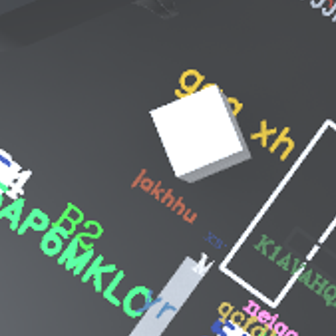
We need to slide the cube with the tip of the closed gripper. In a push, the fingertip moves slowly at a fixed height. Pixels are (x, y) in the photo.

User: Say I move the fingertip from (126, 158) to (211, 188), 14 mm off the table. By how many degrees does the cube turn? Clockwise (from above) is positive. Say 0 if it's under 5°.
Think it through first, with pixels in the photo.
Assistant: In the photo, it goes mostly right.
The center of mass is at (202, 135).
The push's line passes below the center of mass.
Pushing right, below the center of mass, turns it counterclockwise.
Answer: -31
